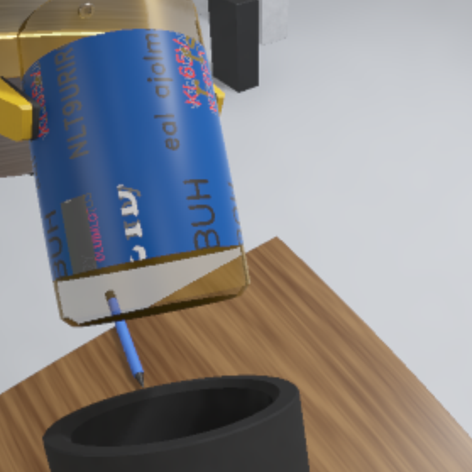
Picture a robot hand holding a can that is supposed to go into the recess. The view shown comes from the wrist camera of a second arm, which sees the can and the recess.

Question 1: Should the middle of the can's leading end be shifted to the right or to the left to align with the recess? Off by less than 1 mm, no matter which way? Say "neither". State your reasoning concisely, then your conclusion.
Leading end at (156, 309), recess at (169, 407)
Gap along the axis ≈ 19.8 mm
Pushed straight in, it lands at (174, 403)
Its miss has a component of 6.2 px to the right
Scale that way ≈ 4.86 px/mm
Offset = 6.2 / 4.86 = 1.3 mm
Answer: left
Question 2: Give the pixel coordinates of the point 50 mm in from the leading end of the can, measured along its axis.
(115, 78)
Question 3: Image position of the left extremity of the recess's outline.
(69, 426)
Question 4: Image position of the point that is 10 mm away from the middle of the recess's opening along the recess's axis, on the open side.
(159, 359)
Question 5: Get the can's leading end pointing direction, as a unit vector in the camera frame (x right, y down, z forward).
[0.18, 0.97, 0.17]
